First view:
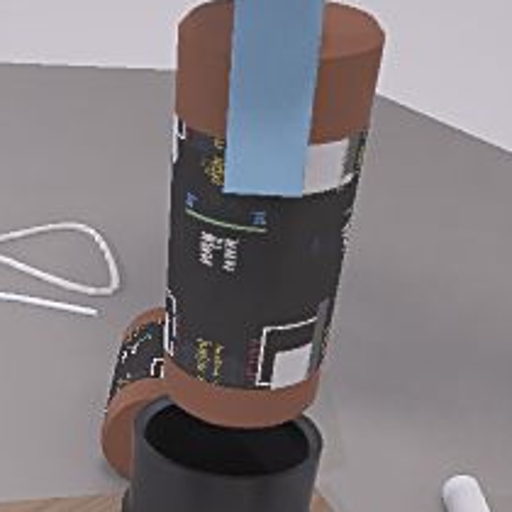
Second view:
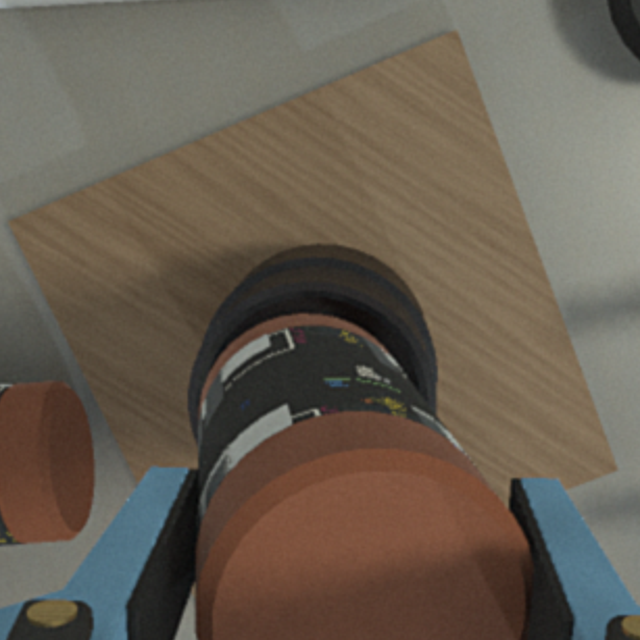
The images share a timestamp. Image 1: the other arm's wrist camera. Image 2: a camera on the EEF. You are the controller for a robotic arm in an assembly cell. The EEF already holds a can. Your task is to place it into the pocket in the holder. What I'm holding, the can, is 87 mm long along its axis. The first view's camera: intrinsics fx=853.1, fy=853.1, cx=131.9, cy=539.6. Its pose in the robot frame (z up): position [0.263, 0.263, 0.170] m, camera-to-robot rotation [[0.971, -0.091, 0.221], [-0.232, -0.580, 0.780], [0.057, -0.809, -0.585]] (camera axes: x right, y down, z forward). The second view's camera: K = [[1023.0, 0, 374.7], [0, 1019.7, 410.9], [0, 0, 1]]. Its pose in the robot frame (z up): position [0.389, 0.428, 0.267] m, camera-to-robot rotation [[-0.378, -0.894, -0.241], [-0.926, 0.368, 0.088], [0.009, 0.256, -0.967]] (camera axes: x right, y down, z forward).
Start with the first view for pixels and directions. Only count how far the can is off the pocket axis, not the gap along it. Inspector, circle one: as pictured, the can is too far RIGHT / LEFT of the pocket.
Right

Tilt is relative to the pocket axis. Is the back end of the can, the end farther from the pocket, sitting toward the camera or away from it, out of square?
Toward the camera

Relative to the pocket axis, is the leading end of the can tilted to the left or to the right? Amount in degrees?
Right, 1°

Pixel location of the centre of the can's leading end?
x=239, y=387

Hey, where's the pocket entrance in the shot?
x=227, y=430

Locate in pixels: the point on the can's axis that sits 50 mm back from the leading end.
x=260, y=201

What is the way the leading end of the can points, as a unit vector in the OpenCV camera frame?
[-0.01, 0.72, 0.70]

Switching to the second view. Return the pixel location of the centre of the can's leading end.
x=304, y=414

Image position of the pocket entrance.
x=312, y=405

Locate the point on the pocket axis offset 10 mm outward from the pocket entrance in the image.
x=310, y=417

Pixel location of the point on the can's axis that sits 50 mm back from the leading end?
x=334, y=506

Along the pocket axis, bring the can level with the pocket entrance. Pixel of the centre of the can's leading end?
x=308, y=398

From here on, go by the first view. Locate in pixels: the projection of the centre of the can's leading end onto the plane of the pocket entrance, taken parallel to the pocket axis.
x=233, y=429
